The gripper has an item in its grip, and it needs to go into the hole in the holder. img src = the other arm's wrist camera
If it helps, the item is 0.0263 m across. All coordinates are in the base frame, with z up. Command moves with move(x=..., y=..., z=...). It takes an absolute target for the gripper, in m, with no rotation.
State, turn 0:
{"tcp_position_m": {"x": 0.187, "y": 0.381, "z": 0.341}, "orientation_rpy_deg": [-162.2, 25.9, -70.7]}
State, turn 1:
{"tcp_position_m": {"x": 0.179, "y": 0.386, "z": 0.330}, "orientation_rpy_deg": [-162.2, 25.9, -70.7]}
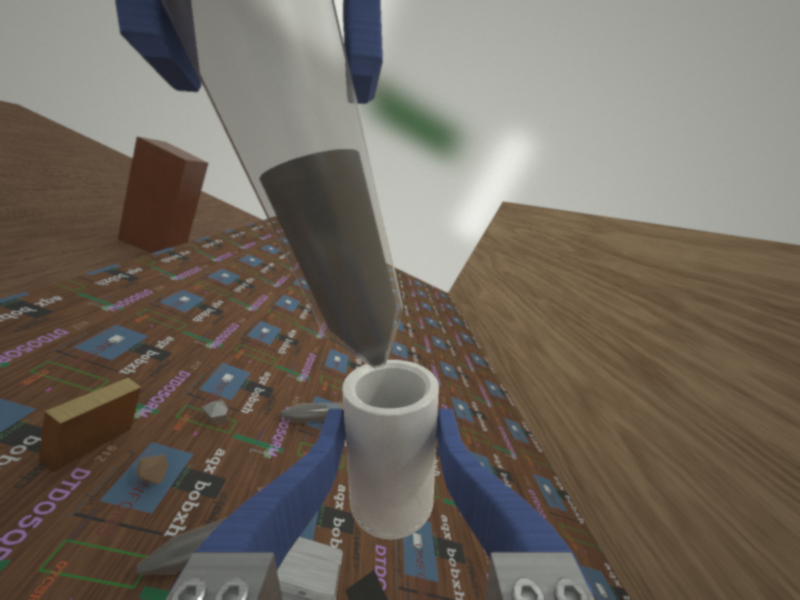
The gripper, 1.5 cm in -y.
move(x=0.179, y=0.371, z=0.330)
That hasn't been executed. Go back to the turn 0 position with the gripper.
move(x=0.187, y=0.381, z=0.341)
